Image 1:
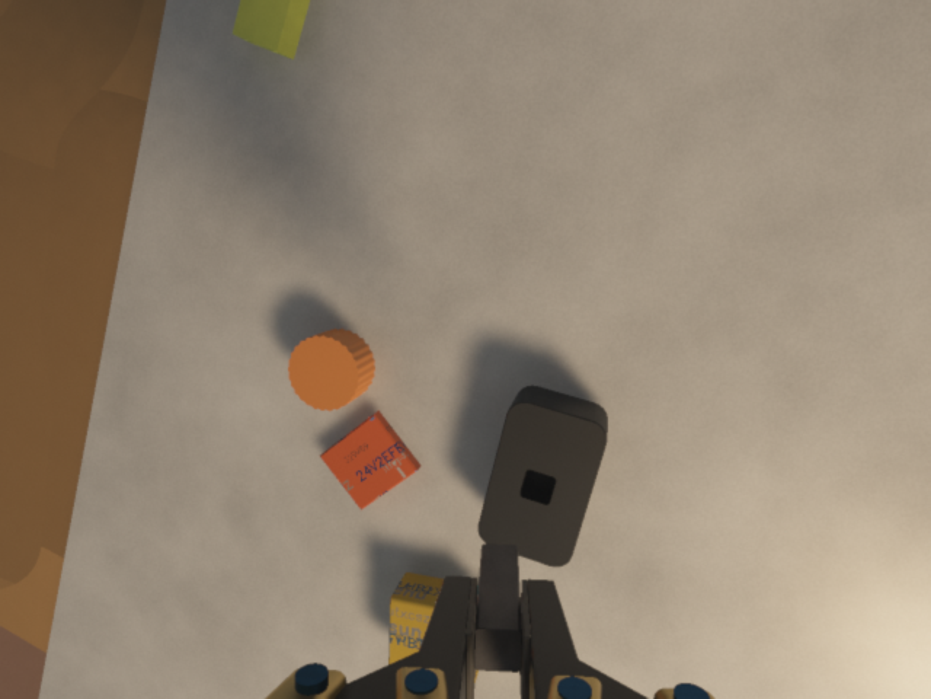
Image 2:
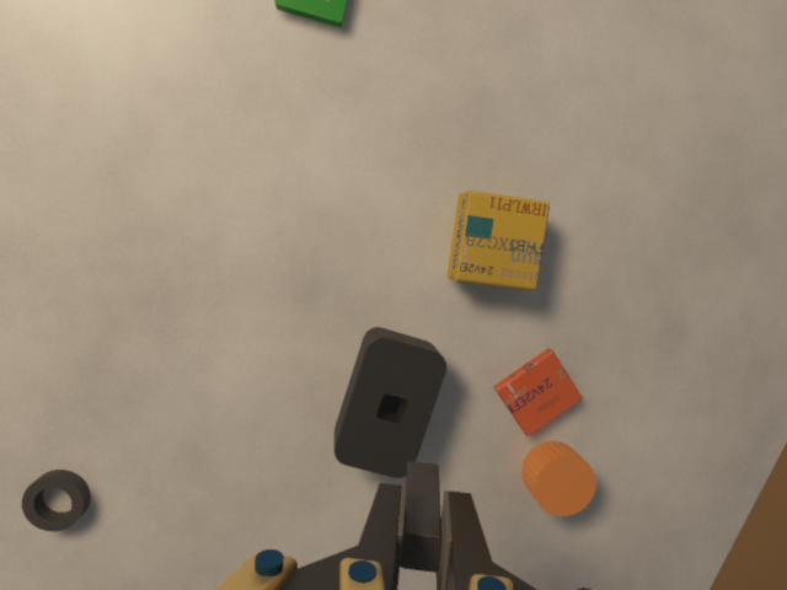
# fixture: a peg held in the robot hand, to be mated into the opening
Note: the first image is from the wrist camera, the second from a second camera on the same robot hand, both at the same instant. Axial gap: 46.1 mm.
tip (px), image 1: (499, 561)
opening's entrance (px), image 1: (537, 487)
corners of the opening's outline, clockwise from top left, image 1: (526, 468), (557, 478), (549, 506), (518, 496)
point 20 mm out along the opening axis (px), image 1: (528, 518)
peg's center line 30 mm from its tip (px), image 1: (498, 646)
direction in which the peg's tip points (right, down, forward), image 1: [0.07, -0.16, 0.99]
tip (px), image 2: (422, 476)
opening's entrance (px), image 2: (392, 408)
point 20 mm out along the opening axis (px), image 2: (399, 430)
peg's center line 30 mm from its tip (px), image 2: (420, 549)
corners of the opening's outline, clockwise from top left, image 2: (383, 392), (408, 399), (400, 424), (375, 417)
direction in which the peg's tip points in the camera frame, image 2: [0.07, -0.16, 0.99]
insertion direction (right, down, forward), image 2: [-0.10, -0.13, 0.99]
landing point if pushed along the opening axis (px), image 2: (400, 414)
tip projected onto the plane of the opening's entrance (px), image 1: (527, 479)
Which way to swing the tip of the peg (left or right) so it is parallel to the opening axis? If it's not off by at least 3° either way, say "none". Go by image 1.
right
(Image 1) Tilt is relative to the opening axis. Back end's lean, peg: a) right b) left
a
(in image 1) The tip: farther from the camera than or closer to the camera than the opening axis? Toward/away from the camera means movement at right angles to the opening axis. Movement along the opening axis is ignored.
closer
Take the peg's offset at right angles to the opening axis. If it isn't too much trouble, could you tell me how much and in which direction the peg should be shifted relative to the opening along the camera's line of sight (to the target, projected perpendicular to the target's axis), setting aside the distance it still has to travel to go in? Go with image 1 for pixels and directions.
1.2 mm away from the camera
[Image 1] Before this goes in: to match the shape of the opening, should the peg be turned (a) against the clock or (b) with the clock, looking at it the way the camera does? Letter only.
b
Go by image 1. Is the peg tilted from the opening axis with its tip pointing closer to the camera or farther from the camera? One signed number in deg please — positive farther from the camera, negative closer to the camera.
5
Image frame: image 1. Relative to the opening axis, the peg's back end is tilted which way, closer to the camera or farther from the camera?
closer
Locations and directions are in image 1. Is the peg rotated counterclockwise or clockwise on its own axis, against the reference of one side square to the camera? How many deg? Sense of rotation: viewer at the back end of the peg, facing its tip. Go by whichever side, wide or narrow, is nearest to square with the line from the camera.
0°
